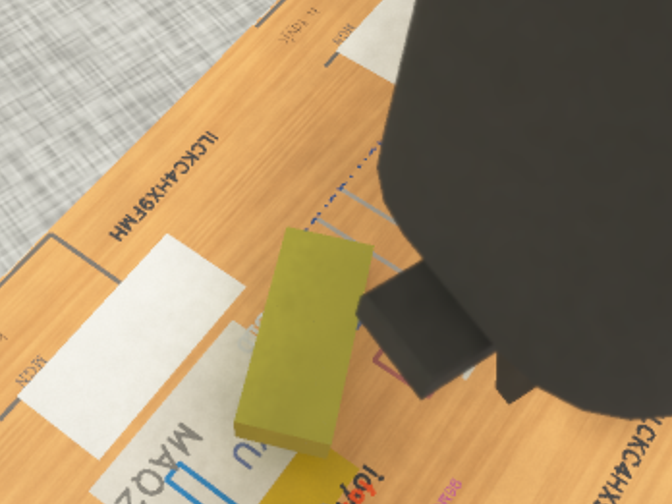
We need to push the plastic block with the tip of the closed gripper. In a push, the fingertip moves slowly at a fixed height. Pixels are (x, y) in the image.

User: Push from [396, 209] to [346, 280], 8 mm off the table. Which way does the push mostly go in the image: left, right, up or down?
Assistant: down

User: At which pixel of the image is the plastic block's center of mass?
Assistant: [305, 338]

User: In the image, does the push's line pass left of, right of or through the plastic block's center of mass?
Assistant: Through it

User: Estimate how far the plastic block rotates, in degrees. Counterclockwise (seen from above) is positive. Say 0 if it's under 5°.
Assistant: 0
